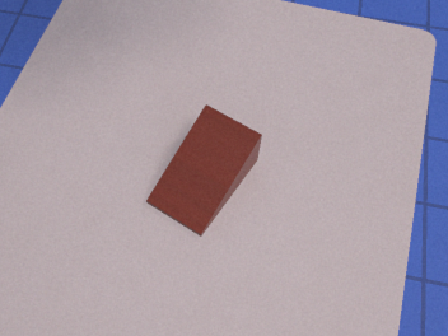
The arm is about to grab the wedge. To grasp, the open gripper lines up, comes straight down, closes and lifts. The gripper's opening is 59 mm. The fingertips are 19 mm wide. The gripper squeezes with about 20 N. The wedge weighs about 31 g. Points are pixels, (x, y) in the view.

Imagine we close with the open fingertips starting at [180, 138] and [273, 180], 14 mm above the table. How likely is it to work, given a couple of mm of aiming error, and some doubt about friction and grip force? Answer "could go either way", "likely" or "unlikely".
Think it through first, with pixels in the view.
Way in: clear.
The fingers overlap it by 11 mm from their tips.
Width at the pads: 38 mm
Once gripped, the pads press on it head-on.
Weight: about 31 g
Center of mass: [211, 162], 4 mm horizontally from the middle of where it's gripped
The pads can hold that.
Answer: likely
